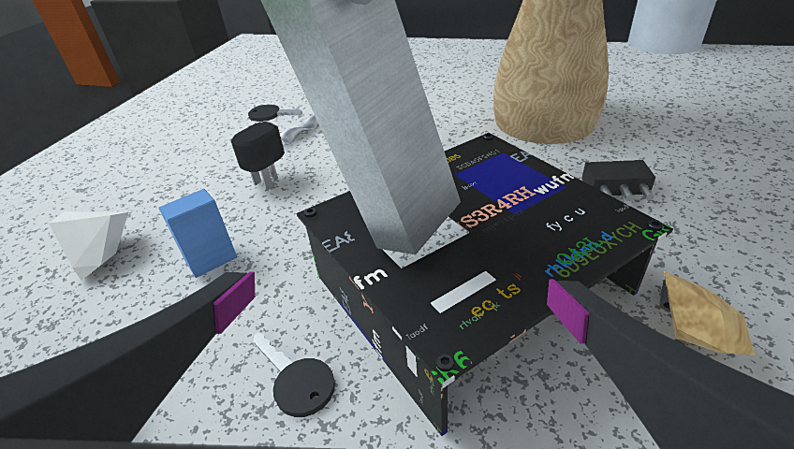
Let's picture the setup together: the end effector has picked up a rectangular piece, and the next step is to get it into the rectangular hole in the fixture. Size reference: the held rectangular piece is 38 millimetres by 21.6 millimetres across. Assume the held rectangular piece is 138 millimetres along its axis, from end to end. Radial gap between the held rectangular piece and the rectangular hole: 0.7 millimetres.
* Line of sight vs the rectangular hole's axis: 49 deg
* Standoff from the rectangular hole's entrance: 0.57 cm
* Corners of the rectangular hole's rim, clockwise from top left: [372, 240], [441, 207], [472, 231], [401, 268]
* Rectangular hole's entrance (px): [422, 235]
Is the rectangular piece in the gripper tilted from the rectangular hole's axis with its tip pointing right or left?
Right
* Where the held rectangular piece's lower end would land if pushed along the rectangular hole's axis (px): [420, 236]
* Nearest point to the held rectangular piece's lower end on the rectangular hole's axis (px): [422, 225]
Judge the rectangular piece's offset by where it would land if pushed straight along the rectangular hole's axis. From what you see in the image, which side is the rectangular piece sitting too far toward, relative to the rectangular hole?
The left
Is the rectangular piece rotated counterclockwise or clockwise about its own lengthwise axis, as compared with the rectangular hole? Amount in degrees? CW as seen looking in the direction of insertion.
21 deg counterclockwise
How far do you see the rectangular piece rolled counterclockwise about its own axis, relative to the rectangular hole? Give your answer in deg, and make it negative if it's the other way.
+21
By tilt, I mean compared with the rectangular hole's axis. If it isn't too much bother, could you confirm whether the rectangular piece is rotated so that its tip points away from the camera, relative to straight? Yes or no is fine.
No
